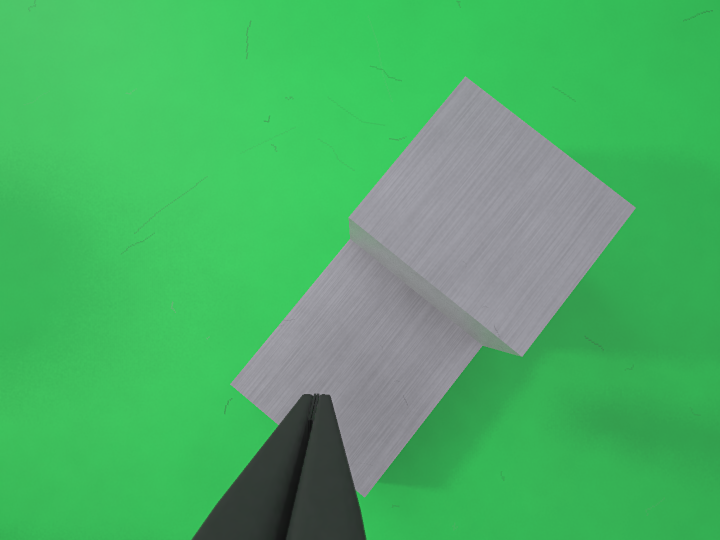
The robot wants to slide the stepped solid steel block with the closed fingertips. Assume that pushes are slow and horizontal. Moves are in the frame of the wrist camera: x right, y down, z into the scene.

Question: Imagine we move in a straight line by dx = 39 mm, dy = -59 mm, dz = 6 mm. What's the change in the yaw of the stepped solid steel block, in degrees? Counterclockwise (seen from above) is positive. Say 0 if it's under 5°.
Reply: -14
